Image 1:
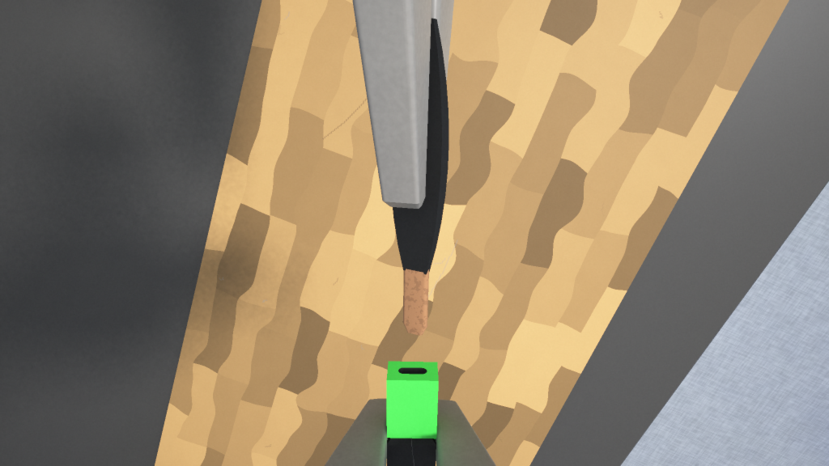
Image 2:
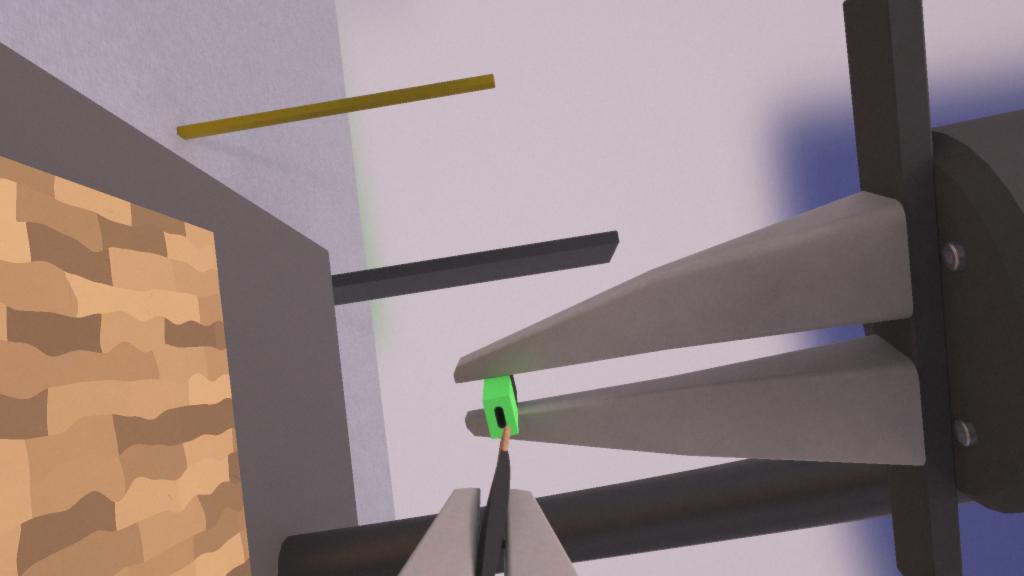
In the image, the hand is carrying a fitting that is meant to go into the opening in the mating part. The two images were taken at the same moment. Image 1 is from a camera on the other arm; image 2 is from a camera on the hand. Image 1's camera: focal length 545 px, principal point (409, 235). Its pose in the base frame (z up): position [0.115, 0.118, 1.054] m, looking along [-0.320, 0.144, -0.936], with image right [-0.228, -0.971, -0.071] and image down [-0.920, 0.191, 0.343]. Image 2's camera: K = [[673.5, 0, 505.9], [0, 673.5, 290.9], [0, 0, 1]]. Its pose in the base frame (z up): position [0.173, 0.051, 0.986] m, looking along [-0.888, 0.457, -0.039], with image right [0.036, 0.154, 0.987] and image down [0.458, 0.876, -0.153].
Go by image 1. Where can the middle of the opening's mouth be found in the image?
(412, 370)
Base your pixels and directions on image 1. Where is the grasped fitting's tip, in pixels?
(414, 333)
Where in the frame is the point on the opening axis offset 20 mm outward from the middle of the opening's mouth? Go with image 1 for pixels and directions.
(414, 262)
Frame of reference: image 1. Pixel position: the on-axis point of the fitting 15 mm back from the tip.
(416, 245)
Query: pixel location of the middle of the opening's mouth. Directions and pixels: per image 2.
(500, 417)
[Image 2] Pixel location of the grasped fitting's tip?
(505, 432)
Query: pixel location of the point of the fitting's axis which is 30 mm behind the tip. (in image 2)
(493, 523)
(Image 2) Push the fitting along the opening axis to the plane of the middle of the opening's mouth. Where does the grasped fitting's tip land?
(505, 415)
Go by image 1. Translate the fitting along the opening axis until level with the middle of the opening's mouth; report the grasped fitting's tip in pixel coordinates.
(414, 374)
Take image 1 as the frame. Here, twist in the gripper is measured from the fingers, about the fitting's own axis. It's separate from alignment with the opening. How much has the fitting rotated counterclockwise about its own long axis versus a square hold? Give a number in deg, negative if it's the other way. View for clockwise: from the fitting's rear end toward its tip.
-11.7
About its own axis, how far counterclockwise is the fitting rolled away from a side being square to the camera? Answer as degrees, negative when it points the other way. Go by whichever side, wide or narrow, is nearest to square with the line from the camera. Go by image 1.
-25.7
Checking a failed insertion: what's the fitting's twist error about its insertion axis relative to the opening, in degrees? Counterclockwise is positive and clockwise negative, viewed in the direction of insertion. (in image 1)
-26.1°
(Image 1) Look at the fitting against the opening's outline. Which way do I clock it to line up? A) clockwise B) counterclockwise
B
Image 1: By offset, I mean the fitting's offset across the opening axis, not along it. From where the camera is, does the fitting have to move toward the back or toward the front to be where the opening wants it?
back
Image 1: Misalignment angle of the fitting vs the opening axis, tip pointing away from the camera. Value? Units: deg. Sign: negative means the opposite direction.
-3.3
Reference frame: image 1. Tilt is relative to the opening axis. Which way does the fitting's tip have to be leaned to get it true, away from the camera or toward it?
Away
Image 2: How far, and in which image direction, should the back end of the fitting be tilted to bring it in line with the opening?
3.3° to the right
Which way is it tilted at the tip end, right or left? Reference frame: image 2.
right
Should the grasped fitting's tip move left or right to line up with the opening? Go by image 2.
left
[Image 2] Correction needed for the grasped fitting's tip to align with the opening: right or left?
left
